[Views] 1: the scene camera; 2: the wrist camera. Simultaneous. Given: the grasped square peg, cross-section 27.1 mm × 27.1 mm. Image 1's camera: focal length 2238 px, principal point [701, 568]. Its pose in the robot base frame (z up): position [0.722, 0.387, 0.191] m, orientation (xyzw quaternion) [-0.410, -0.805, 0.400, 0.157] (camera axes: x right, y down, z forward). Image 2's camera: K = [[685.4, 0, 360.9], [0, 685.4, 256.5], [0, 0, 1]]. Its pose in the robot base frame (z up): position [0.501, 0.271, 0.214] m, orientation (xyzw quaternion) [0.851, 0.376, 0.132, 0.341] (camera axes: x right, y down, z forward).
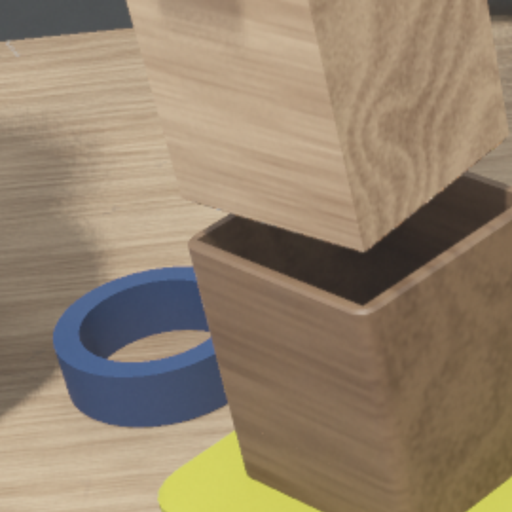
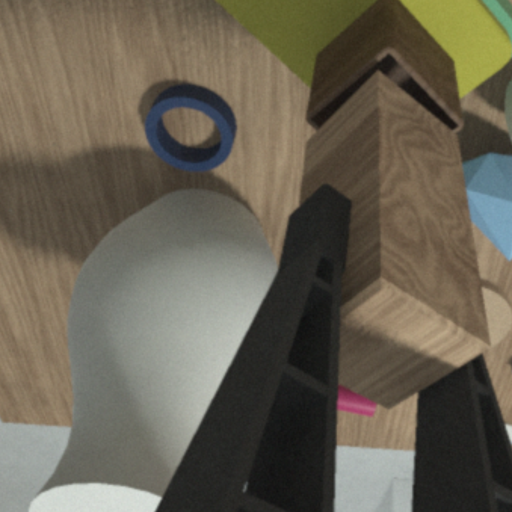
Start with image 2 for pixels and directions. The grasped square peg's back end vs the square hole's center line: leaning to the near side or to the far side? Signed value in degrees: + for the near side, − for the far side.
-1

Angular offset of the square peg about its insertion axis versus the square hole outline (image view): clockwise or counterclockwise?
counterclockwise

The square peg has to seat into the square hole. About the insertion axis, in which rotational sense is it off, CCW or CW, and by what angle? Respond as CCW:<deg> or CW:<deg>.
CCW:5

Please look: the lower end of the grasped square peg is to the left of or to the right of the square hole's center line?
Left

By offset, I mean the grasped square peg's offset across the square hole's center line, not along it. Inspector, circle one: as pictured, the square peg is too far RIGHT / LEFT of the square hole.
Left

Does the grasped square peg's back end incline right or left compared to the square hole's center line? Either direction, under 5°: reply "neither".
neither

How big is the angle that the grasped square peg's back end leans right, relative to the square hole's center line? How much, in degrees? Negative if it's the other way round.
+1
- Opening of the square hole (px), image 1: [362, 218]
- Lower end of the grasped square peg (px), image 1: [348, 175]
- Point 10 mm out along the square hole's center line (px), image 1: [347, 142]
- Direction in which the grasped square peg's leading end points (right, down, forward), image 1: [0.09, 0.76, 0.65]
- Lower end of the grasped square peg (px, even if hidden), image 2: [381, 135]
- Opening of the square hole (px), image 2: [384, 122]
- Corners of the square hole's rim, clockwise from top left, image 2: [309, 119], [389, 52], [459, 125], [380, 182]
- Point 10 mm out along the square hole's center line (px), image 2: [384, 144]
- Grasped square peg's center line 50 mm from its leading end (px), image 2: [384, 276]
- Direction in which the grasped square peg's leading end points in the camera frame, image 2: [0.01, -0.69, 0.72]
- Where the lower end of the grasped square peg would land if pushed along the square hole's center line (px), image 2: [381, 124]
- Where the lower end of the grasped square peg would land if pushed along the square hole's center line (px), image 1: [356, 216]

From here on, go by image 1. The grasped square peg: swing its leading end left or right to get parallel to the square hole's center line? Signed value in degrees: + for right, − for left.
-1
